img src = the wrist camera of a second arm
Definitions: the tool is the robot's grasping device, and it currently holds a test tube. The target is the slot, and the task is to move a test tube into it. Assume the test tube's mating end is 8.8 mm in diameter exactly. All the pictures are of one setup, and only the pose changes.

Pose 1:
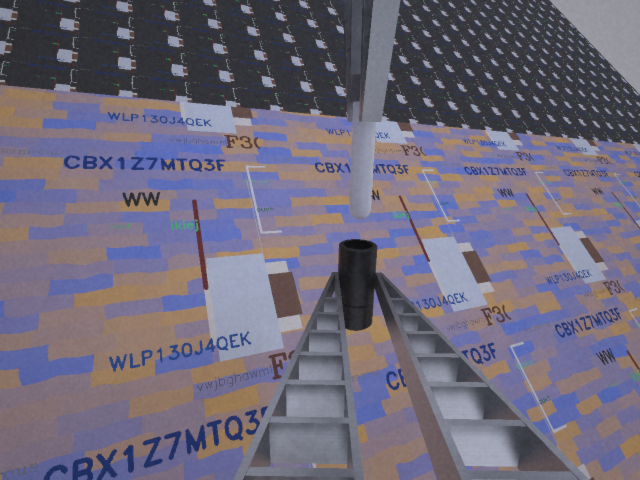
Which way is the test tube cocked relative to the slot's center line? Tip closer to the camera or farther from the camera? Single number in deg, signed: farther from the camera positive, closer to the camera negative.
0
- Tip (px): (359, 218)
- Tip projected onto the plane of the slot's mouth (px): (358, 244)

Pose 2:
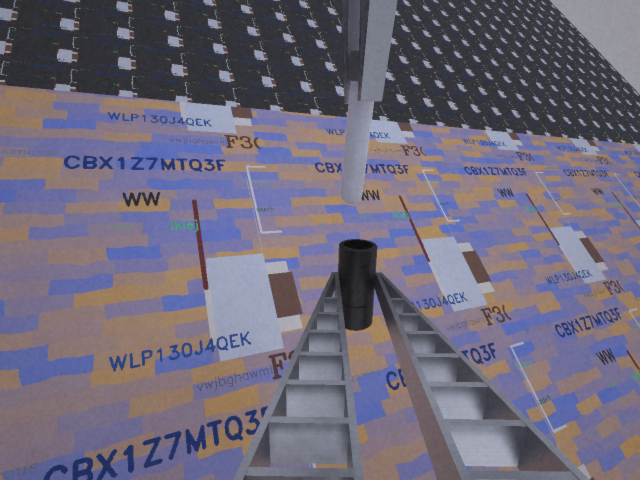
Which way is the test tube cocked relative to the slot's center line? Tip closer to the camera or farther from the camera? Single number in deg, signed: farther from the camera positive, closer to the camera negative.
8
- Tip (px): (350, 203)
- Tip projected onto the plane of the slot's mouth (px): (348, 245)

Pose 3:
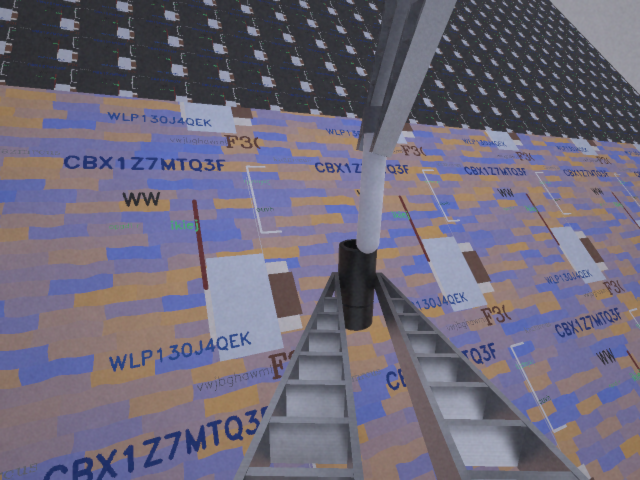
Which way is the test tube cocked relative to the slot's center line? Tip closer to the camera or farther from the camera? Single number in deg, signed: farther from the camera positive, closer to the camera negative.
-9
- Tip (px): (366, 252)
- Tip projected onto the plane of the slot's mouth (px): (366, 253)
